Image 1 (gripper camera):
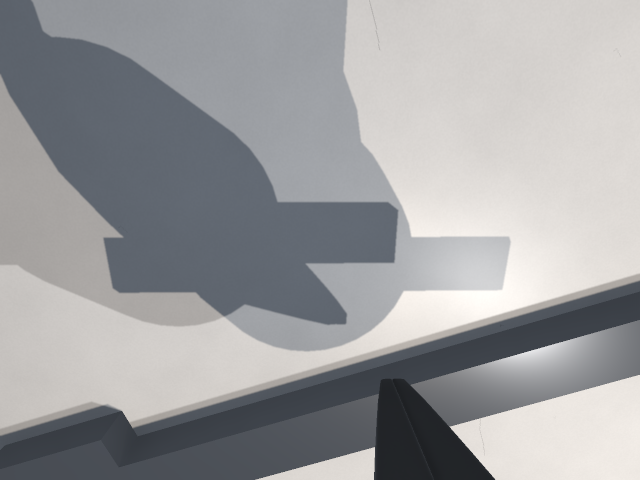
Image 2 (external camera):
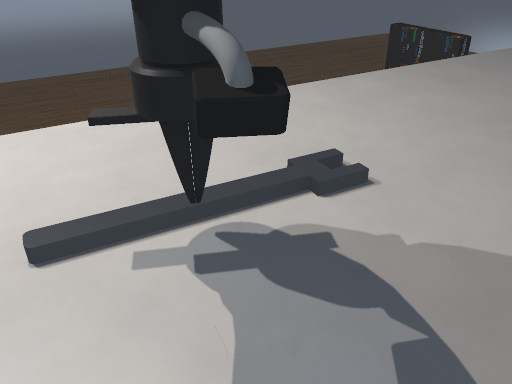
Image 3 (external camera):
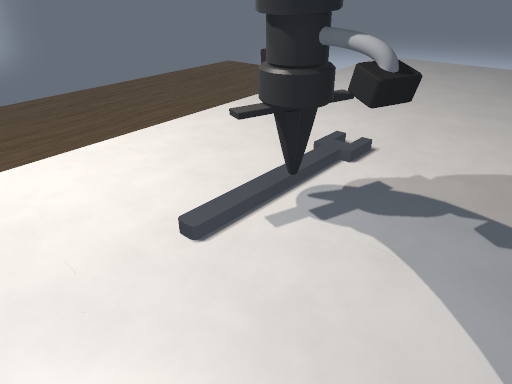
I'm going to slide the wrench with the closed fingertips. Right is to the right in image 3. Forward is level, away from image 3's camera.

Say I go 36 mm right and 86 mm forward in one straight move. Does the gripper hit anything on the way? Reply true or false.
false
